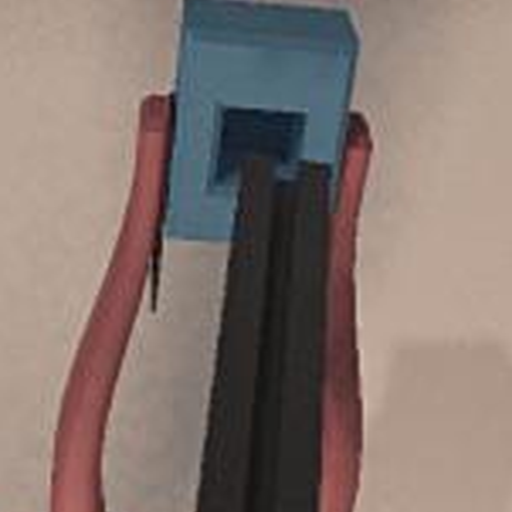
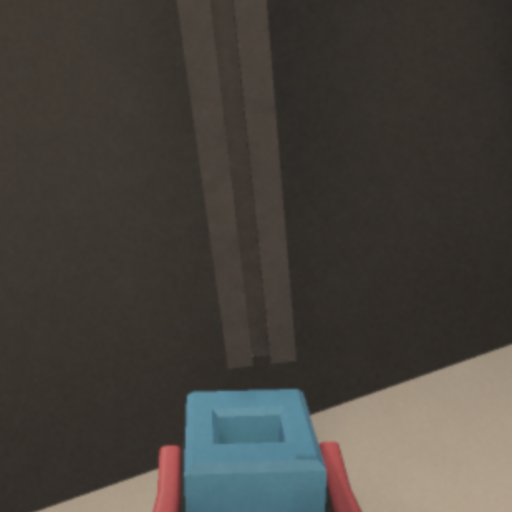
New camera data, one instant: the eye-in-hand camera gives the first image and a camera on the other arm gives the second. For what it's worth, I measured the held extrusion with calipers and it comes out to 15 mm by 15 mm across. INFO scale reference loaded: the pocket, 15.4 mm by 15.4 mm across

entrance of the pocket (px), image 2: (251, 424)
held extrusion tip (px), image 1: (281, 196)
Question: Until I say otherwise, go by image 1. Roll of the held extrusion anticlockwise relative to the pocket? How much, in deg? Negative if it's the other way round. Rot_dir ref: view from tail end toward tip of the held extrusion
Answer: -1
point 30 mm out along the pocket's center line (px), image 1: (274, 222)
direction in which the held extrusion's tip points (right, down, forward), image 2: [0.11, 0.85, 0.52]
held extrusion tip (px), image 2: (260, 348)
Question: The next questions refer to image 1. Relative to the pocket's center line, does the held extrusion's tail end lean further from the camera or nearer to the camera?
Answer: further
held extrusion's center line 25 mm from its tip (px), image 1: (274, 273)
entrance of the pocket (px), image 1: (261, 153)
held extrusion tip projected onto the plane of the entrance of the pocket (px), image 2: (259, 423)
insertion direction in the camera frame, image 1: [-0.04, -0.55, 0.83]
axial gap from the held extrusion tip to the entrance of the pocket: 19.2 mm
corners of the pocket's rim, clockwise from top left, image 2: (218, 411), (279, 409), (286, 438), (219, 440)
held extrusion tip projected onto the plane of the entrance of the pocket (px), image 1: (272, 153)
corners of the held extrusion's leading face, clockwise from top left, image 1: (243, 150), (331, 164), (316, 240), (232, 227)
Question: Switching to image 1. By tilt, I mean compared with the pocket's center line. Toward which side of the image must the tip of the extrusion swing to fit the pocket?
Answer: Left
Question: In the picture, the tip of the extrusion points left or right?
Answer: right
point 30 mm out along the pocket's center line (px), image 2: (251, 303)
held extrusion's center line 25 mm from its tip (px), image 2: (248, 244)
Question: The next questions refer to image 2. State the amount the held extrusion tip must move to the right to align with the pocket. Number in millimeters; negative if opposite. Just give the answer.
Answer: -2.0
